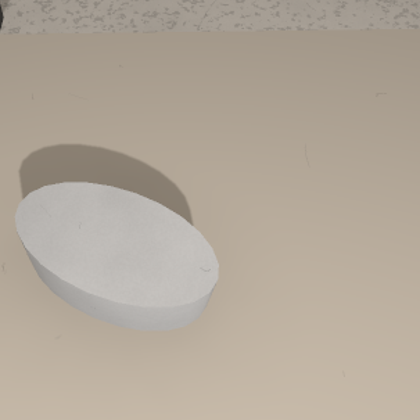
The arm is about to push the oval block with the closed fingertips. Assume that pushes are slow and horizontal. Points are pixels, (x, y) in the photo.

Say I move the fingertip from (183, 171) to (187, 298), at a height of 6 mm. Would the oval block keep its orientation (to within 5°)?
No
